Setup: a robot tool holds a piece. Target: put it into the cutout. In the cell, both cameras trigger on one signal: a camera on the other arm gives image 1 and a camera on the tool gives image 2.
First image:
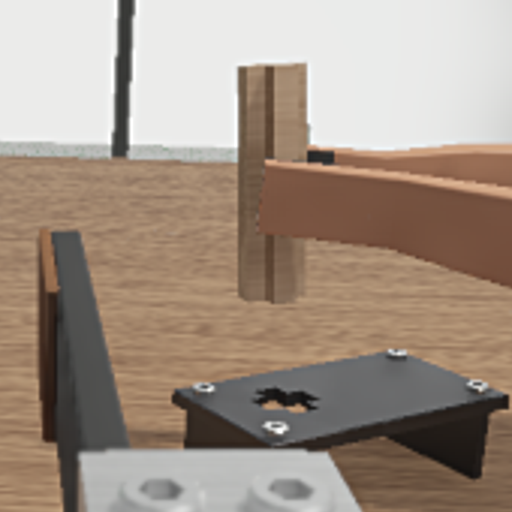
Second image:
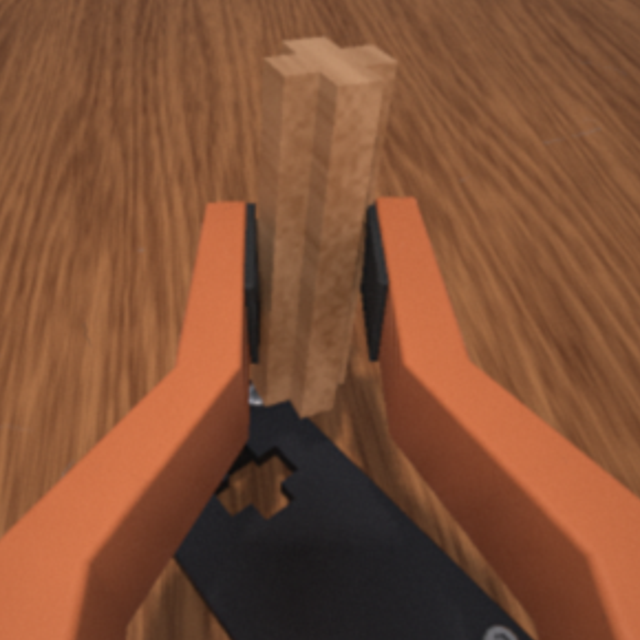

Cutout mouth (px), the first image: (285, 400)
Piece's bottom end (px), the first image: (272, 296)
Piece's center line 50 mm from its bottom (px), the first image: (272, 93)
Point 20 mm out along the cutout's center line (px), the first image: (292, 323)
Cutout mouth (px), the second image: (254, 479)
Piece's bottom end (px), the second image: (297, 382)
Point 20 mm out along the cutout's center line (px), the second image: (252, 419)
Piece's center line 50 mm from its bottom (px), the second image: (325, 114)
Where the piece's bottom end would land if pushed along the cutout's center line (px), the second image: (294, 457)
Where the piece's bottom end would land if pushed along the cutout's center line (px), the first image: (264, 387)
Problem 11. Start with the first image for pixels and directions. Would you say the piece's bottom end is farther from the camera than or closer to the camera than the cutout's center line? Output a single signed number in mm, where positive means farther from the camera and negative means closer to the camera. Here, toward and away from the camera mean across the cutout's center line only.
7.7
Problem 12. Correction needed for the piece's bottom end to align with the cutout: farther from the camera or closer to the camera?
Closer
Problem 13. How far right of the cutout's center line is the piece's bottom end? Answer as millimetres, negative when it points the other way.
-5.3
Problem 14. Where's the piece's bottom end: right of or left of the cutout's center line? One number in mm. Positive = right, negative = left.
-5.3
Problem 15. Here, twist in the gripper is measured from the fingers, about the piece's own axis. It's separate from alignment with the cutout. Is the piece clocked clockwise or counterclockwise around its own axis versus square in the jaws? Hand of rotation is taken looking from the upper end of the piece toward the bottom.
Counterclockwise
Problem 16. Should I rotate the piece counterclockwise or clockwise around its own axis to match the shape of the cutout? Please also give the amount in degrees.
Counterclockwise, 15 deg
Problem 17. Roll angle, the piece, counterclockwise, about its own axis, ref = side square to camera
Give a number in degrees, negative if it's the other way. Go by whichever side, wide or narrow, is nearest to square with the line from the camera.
24
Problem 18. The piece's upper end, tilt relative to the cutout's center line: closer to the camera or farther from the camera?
Farther
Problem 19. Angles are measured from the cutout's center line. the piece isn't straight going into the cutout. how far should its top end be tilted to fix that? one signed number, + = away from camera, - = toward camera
-2°
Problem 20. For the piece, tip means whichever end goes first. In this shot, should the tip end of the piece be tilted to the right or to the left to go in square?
It should be tilted to the left.
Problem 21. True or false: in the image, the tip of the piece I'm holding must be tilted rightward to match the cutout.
False
